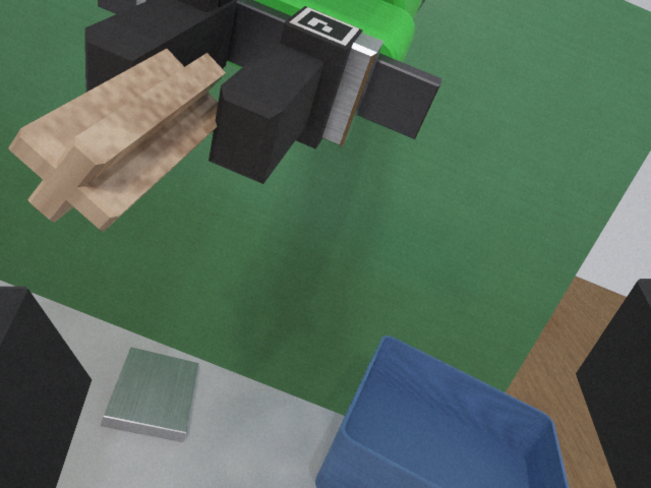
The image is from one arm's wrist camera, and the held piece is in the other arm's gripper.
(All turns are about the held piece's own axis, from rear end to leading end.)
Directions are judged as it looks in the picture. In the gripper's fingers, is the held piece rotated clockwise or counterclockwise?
Clockwise
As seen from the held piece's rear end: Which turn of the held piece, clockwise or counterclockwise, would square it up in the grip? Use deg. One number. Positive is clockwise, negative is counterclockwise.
29
